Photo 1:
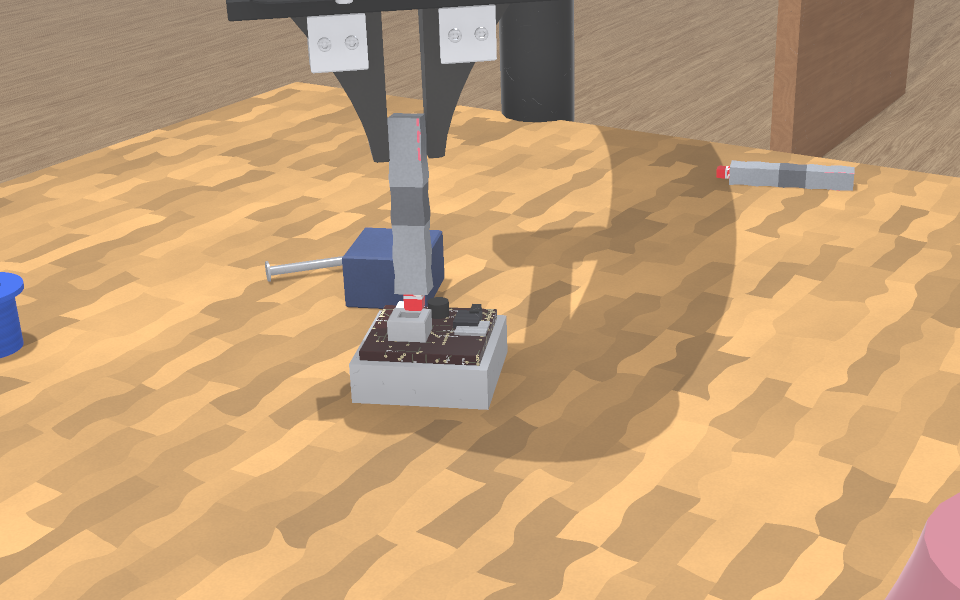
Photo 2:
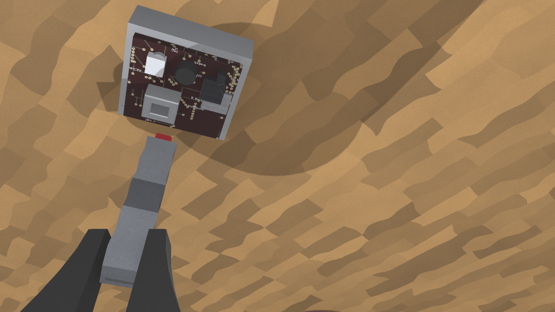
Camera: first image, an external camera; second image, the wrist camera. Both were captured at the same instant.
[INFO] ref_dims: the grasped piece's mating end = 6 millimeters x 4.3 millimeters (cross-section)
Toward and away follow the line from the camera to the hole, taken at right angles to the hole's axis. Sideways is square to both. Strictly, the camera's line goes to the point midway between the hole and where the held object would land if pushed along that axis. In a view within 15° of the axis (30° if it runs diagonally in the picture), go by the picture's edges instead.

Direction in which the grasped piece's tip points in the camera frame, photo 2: [-0.02, -0.62, 0.78]
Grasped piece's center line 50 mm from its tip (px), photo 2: [131, 240]
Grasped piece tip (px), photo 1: [414, 309]
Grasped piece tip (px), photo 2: [163, 138]
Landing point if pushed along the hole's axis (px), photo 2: [166, 128]
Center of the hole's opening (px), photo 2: [159, 110]
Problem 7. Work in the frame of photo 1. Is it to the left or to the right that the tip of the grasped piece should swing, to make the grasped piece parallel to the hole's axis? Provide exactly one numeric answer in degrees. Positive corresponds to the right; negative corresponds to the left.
+1
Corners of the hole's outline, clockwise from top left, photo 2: [151, 103], [169, 108], [167, 117], [150, 113]
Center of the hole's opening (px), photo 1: [409, 314]
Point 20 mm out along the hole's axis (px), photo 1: [405, 258]
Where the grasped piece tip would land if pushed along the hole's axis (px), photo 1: [415, 325]
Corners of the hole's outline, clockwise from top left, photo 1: [401, 311], [420, 311], [417, 317], [398, 317]
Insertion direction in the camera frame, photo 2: [0.00, -0.69, 0.73]
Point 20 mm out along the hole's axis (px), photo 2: [148, 146]
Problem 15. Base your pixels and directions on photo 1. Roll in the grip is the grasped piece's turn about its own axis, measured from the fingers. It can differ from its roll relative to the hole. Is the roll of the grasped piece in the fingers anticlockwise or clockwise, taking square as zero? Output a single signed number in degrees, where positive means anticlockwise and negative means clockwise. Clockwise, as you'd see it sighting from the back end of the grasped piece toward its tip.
-20
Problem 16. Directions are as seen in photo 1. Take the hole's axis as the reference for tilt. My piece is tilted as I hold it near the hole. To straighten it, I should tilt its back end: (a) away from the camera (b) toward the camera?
b
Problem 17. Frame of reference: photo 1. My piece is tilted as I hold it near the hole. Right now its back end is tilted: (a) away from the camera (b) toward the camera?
a
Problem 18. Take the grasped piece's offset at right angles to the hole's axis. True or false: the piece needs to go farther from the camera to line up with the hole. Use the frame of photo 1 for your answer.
True
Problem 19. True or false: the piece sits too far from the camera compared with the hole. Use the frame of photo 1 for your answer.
False
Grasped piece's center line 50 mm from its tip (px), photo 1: [408, 156]
